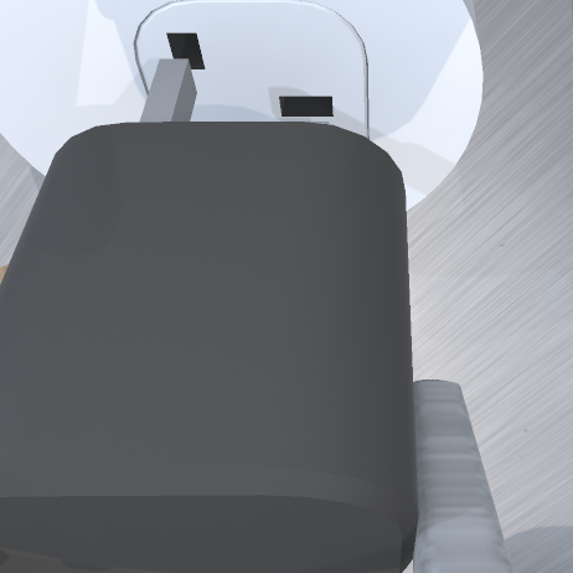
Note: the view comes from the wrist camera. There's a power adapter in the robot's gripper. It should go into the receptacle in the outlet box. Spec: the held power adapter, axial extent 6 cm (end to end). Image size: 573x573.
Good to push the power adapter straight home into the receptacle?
Yes. It's lined up and straight, so push it straight in.
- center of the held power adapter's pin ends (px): (256, 129)
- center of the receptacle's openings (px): (259, 106)
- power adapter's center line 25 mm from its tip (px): (234, 261)
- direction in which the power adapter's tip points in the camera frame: [-0.01, -0.75, 0.66]
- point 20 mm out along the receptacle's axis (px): (243, 202)
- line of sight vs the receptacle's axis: 43°
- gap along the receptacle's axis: 5 mm
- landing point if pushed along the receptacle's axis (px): (259, 106)
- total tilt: 0°
